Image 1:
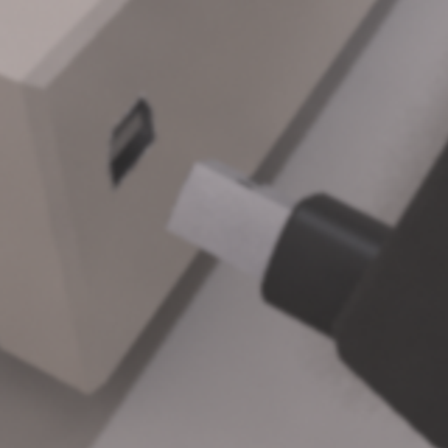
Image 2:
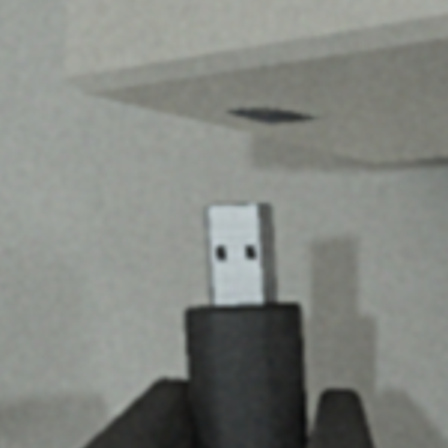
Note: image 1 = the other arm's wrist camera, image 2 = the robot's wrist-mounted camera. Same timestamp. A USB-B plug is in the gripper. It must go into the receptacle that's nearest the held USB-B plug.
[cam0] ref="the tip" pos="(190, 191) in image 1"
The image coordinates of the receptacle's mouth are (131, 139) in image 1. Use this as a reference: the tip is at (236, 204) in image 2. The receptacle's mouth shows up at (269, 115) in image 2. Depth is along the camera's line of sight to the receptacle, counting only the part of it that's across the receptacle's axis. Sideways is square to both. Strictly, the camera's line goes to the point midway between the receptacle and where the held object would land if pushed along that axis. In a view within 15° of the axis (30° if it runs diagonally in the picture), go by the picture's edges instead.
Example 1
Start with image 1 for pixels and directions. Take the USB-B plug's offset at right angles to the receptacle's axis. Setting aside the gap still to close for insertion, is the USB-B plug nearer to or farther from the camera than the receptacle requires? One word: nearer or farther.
nearer

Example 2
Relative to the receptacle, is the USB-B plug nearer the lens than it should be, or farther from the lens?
Nearer

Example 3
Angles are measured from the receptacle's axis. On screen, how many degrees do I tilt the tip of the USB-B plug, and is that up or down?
5°, down

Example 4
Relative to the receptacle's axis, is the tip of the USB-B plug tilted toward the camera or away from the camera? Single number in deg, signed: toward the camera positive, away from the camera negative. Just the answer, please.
7

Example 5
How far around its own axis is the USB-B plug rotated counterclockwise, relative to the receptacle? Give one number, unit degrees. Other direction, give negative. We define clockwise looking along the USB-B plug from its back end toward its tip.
-42

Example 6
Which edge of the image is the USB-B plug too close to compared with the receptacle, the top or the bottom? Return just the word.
bottom

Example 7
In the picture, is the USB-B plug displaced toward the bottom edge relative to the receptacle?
Yes
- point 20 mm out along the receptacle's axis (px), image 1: (287, 201)
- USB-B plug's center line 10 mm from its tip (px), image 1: (273, 234)
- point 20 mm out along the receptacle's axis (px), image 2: (260, 283)
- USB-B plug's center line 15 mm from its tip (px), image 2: (244, 329)
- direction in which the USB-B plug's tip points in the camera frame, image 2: [-0.04, -0.99, -0.14]
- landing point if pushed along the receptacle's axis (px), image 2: (241, 116)
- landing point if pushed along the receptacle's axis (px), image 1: (109, 157)
